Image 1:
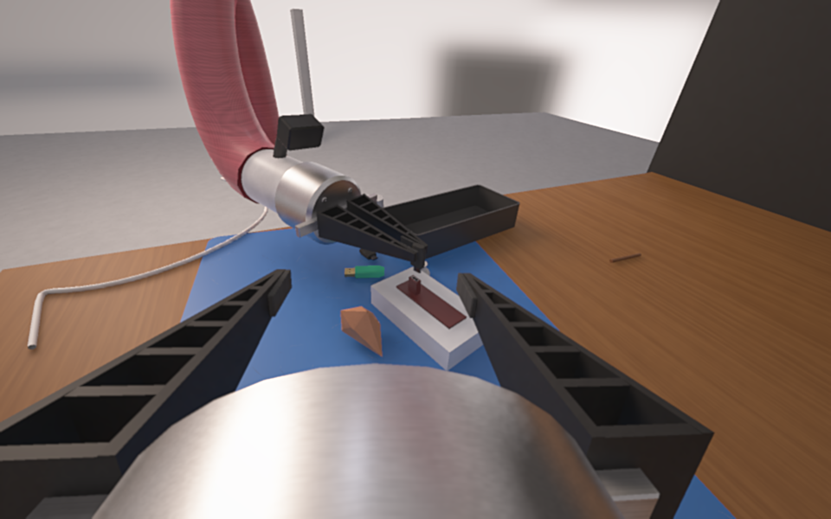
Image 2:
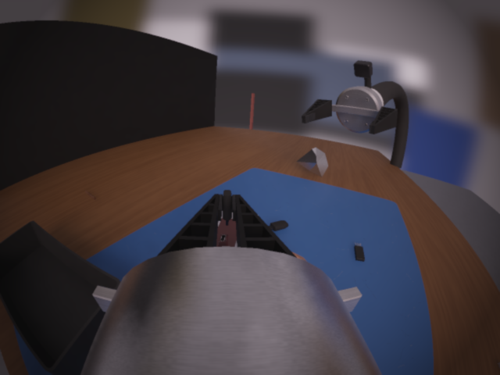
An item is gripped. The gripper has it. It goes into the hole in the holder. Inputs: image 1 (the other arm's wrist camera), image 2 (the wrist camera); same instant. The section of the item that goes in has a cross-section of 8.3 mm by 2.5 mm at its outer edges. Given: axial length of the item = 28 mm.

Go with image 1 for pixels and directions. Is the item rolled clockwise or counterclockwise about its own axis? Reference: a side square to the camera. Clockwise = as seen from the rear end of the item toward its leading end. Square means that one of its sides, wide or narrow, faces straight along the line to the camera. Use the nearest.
clockwise
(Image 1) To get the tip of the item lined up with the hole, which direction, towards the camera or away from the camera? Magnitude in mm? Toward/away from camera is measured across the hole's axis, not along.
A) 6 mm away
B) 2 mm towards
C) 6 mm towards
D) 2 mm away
A
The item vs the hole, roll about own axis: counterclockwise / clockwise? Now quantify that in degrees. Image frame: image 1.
Unclear from this view: somewhere between 3° counterclockwise and 31° counterclockwise. A closer look or another angle would help.
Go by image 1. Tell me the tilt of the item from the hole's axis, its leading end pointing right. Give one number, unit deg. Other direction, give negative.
0
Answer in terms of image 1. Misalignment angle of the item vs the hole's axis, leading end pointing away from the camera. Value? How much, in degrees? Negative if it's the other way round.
0
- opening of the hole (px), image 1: (414, 278)
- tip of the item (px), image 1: (417, 271)
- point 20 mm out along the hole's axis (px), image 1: (415, 261)
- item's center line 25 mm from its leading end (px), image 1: (418, 248)
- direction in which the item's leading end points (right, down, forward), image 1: [-0.04, 0.84, 0.55]
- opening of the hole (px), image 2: (223, 237)
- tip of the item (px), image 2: (227, 223)
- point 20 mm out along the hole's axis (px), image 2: (222, 218)
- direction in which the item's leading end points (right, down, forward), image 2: [-0.06, 0.92, 0.39]
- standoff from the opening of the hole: 12 mm
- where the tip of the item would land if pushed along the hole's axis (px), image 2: (227, 234)
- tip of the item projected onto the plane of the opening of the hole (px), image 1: (416, 282)
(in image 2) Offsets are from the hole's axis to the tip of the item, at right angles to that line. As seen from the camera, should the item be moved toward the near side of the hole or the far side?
near
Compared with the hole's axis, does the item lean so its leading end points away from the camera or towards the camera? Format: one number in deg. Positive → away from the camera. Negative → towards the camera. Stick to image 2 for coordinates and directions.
0
